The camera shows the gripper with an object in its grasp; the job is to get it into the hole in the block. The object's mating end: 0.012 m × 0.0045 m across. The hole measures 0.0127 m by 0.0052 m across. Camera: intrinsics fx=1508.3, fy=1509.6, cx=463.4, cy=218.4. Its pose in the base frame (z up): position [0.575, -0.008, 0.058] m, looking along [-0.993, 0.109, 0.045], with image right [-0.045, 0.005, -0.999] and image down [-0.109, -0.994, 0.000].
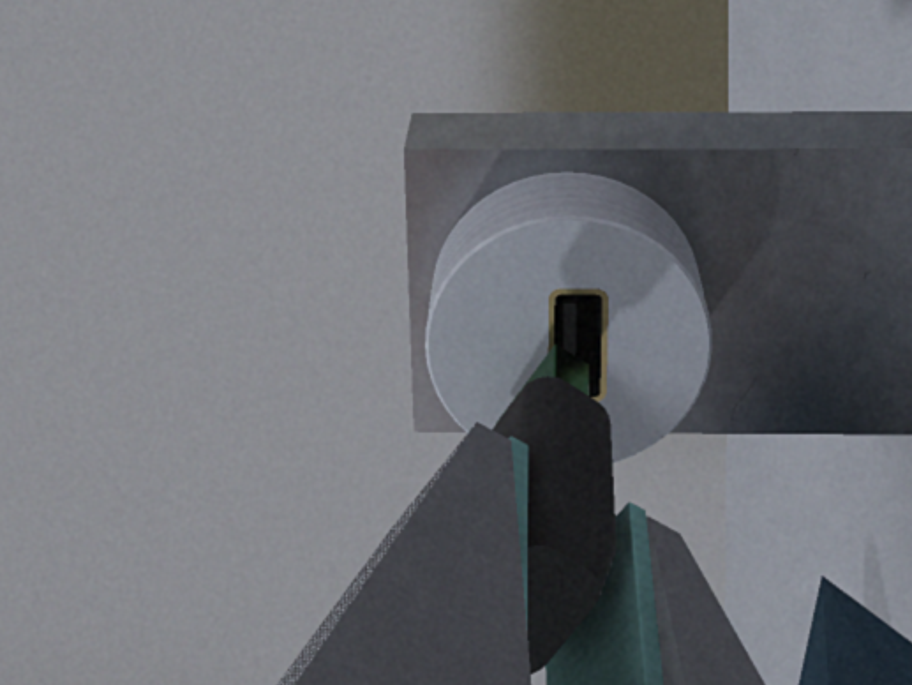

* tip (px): (541, 394)
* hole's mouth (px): (577, 346)
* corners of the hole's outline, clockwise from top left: (554, 294), (602, 294), (600, 397), (553, 396)
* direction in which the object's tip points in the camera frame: [0.07, -0.32, 0.94]
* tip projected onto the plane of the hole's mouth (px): (541, 385)

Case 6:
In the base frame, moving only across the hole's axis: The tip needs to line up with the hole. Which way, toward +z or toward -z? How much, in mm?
4.0 mm -z

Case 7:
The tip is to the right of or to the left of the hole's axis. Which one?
left

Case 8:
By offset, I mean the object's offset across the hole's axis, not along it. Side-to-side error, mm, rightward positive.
-4.2 mm

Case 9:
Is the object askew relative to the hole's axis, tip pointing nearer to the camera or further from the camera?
further

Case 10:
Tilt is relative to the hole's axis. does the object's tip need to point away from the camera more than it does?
no

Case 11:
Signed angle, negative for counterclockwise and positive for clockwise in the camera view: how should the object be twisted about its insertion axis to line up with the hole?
-34°

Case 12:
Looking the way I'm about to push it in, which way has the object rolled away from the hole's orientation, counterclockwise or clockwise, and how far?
Clockwise, 34°.

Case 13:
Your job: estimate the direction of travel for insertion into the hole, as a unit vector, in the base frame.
[-0.87, 0.49, 0.00]

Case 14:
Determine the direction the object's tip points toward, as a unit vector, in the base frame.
[-0.91, 0.42, -0.03]

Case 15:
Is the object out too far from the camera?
Yes

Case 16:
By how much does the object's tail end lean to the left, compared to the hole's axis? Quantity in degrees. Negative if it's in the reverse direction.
1

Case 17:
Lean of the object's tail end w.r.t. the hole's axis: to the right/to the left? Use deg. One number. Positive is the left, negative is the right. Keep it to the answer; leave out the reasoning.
1
